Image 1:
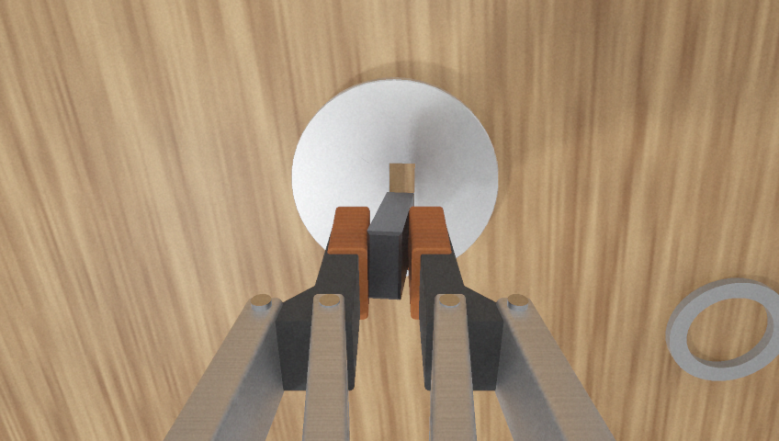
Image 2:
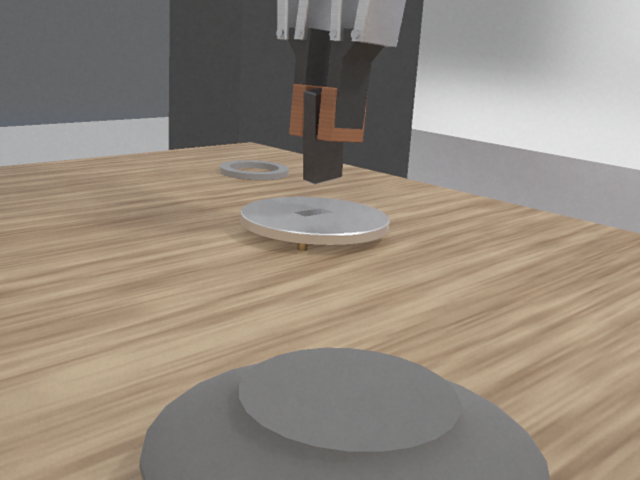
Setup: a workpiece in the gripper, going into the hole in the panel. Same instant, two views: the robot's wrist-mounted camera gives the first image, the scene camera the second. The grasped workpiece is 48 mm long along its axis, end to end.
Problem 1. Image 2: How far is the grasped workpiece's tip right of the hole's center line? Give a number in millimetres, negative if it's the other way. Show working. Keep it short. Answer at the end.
Tip at x=322, y=179, hole at x=313, y=212
Gap along the axis ≈ 17.4 mm
Pushed straight in, it lands at x=320, y=211
Its miss has a component of 7.4 px right
Scale that way ≈ 1.89 px/mm
Offset = 7.4 / 1.89 = 3.9 mm
Final answer: +3.9

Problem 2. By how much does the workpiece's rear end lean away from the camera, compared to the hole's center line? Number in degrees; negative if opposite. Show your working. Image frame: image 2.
If it were straight, the workpiece would be seen about 78° from end-on
It's seen about 71° from end-on
Its rear end leans 78 - 71 = 7° closer to the camera, so its tip points farther from the camera
Final answer: -7

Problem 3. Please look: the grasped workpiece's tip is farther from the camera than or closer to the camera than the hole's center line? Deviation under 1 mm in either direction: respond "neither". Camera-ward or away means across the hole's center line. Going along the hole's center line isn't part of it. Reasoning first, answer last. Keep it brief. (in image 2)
Image 2: tip at x=322, y=179, hole at x=313, y=212
Image 1: tip at x=400, y=218, hole at x=401, y=188
Let g be the gap along the axis, d the offset away from image 2's camera, and s the offset to the right in image 2
s ≈ 3.9 mm
In image 2 it looks 17.7 mm out along the axis: 0.97 g + 0.24 d = 17.7
In image 1 it looks 0.3 mm across the axis (right is positive): 0.79 d - 0.61 s = 0.3
Solving: g = 17.4 mm, d = 3.4 mm
Final answer: Farther

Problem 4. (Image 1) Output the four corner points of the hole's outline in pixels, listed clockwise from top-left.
x=388, y=163, x=415, y=163, x=414, y=212, x=388, y=212

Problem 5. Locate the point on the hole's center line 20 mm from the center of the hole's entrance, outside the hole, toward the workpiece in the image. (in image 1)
x=400, y=207

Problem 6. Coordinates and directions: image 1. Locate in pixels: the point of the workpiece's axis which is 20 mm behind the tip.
x=394, y=236

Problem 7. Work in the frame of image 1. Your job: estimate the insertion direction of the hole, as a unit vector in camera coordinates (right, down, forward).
[0.05, -0.38, 0.92]

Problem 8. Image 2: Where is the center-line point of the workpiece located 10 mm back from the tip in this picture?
x=323, y=161

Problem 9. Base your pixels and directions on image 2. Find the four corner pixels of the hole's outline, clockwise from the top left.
x=293, y=212, x=321, y=208, x=333, y=212, x=305, y=216

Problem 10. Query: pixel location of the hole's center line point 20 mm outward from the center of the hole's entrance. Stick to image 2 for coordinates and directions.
x=315, y=175

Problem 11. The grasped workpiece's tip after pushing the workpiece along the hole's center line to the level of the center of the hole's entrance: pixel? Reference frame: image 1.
x=401, y=201

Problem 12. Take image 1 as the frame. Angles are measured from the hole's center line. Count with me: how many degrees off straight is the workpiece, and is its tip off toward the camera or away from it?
6 degrees, away from the camera.

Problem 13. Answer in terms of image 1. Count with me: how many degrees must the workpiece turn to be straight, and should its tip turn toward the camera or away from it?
6 degrees, toward the camera.
